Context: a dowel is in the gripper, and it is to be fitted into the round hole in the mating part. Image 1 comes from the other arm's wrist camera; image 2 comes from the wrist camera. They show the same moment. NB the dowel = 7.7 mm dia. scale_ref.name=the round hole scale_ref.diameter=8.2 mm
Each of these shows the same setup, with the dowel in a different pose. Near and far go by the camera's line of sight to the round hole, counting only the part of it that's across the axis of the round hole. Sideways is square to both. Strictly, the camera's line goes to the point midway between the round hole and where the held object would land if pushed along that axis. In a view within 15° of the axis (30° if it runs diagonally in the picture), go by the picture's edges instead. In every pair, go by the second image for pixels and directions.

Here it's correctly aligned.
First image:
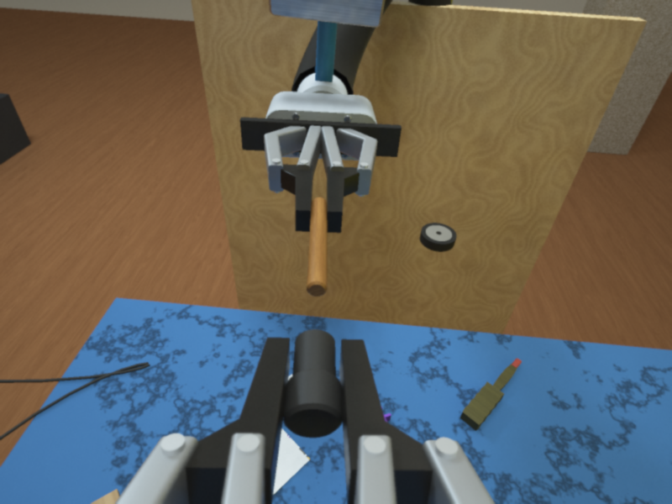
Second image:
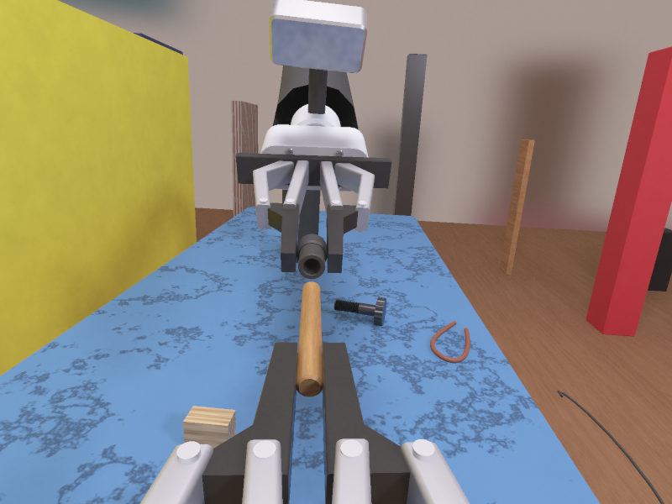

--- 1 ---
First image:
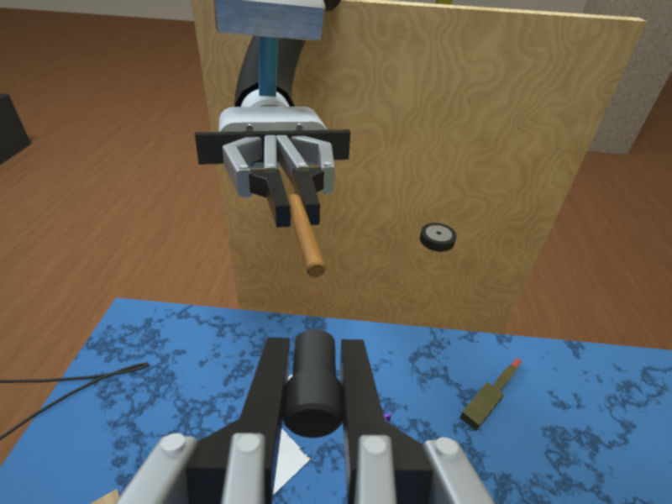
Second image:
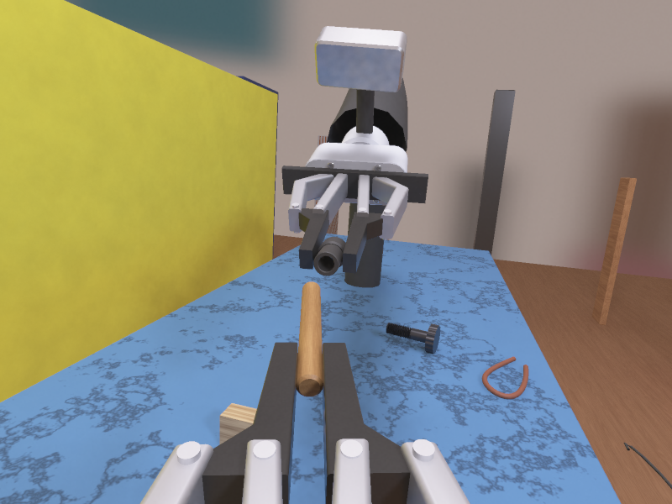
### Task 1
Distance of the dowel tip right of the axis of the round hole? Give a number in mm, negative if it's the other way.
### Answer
0.2

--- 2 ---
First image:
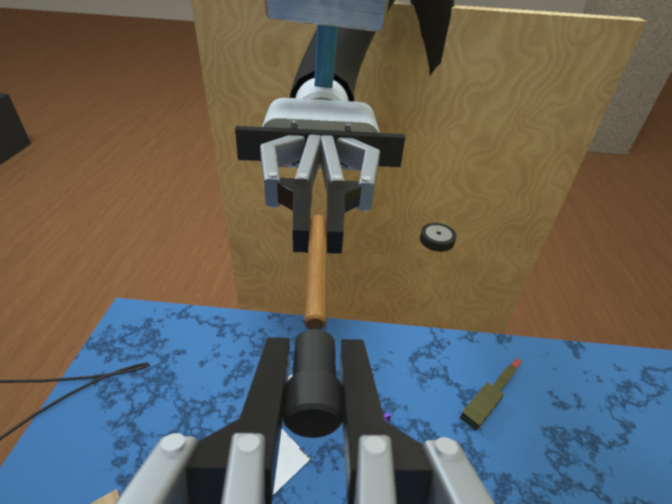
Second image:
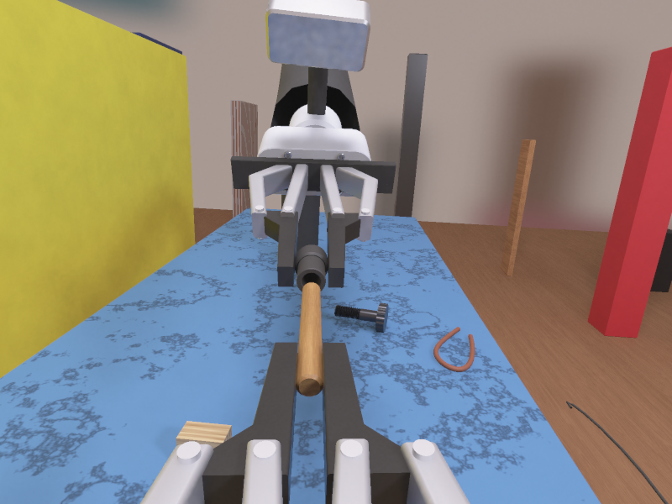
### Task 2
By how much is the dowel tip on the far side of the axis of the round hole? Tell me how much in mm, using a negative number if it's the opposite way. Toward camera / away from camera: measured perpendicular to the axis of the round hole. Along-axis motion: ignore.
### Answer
0.1
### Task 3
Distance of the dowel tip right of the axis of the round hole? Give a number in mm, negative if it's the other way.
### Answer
0.2
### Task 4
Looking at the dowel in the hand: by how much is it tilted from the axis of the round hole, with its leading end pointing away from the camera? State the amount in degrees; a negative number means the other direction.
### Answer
0

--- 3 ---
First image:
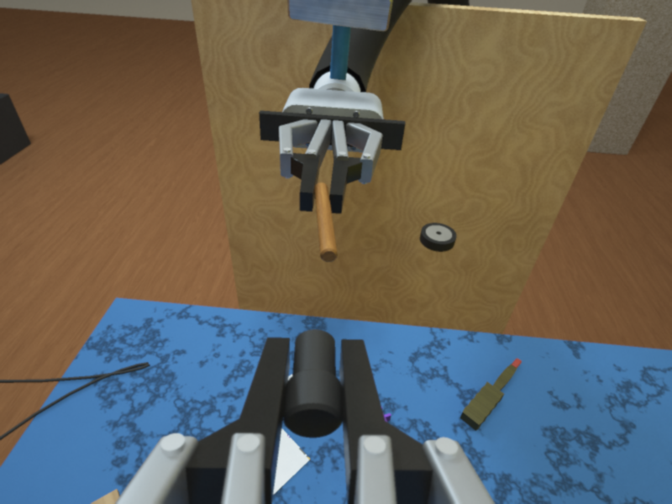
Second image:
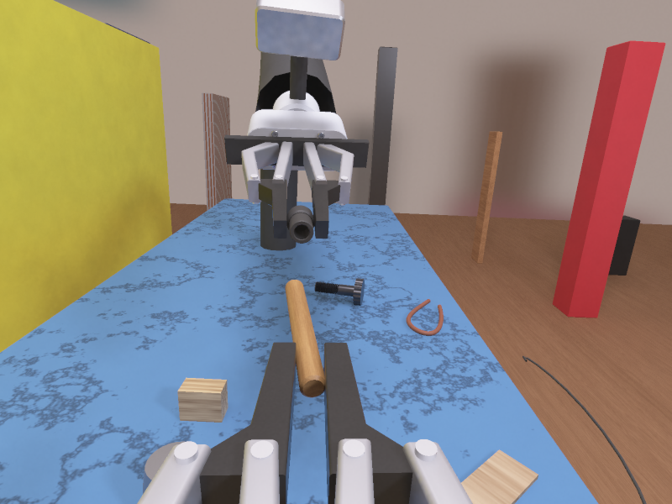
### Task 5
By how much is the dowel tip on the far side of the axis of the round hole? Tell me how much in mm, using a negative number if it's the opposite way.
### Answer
6.0
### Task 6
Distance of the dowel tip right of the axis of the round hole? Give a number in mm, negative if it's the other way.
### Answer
-5.5
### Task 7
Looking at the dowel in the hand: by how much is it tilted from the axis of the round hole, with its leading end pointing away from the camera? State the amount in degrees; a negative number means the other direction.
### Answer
-1
